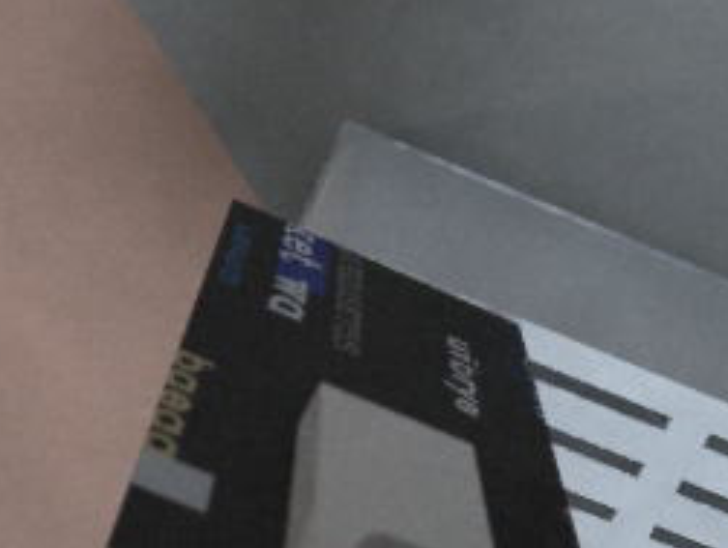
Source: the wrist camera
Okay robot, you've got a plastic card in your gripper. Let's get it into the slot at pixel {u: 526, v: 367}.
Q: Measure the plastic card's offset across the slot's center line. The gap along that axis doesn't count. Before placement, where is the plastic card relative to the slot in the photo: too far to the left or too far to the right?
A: It's too far to the left.
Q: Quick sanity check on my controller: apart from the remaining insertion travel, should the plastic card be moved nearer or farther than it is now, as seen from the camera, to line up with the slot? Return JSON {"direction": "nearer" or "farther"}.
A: {"direction": "farther"}
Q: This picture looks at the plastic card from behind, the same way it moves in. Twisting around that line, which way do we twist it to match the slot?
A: Counterclockwise.
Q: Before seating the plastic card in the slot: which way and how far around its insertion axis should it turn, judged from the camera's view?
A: counterclockwise 2.0°
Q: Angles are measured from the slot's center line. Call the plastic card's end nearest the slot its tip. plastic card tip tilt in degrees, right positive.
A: -2.1
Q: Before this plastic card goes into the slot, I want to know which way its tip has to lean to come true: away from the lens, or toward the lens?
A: Toward the lens
